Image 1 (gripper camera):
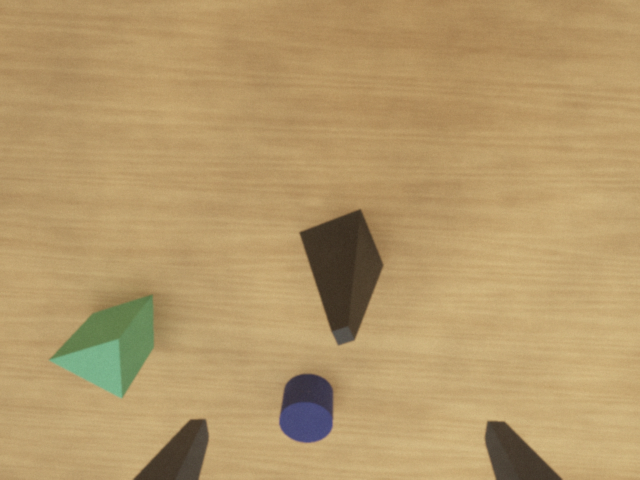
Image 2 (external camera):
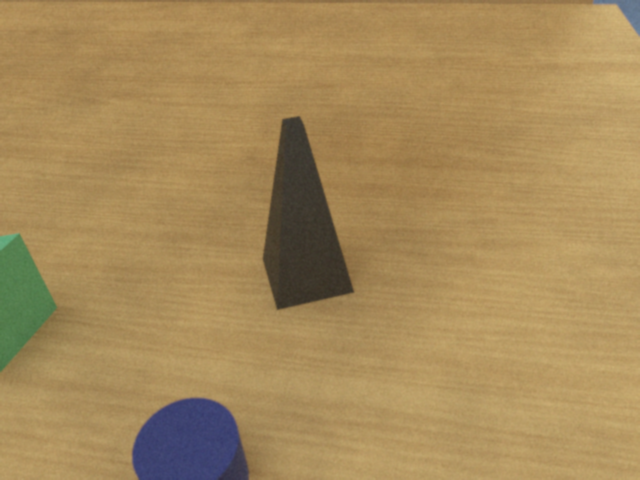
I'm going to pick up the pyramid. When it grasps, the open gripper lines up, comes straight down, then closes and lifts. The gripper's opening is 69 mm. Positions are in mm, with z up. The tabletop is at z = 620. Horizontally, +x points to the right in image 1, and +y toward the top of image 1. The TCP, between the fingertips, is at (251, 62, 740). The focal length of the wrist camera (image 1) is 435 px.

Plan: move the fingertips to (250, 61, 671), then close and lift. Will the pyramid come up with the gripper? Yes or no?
Yes

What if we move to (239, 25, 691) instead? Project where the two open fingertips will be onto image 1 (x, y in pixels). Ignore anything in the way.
(221, 398) and (399, 399)

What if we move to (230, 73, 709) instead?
(166, 320) and (390, 319)

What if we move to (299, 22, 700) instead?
(378, 428) and (571, 430)

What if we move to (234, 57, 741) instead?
(144, 444) and (415, 446)
